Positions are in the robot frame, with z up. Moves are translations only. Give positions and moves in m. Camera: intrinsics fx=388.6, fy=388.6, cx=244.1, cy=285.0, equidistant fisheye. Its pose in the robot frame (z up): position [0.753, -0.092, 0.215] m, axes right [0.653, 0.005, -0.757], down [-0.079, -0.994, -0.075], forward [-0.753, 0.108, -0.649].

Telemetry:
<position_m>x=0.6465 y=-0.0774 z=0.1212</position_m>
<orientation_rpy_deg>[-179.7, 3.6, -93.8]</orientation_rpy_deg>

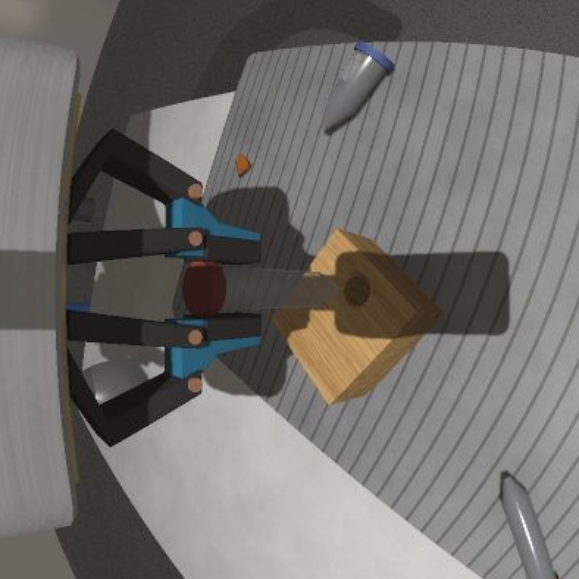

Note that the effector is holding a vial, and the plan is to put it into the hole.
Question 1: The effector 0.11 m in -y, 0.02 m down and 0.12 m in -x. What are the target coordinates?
x=0.5265 y=-0.1874 z=0.1012

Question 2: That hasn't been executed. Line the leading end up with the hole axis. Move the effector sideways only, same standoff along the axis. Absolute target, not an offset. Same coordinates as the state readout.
x=0.6400 y=-0.0756 z=0.1212
